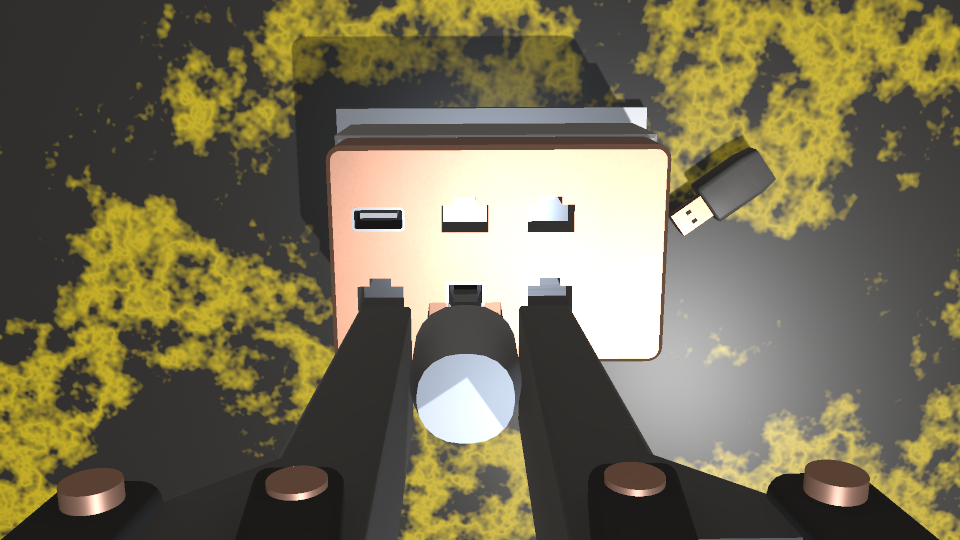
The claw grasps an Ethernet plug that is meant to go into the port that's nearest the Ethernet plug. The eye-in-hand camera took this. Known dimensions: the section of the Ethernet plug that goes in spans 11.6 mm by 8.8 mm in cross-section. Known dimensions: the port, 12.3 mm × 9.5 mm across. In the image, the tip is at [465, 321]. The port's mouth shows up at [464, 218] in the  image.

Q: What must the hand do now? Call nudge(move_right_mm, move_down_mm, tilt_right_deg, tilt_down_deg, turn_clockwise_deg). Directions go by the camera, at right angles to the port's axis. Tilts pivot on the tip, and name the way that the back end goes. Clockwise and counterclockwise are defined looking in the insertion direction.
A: nudge(0.0, 0.0, 0, 0, 0)
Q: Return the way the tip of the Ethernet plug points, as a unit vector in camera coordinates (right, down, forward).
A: [-0.02, -0.24, 0.97]
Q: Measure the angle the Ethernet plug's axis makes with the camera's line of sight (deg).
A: 17°
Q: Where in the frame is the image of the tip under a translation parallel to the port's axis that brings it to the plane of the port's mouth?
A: [464, 219]
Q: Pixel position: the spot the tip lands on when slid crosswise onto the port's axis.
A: [465, 321]
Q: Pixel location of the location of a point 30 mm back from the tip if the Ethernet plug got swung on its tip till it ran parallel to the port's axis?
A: [465, 390]
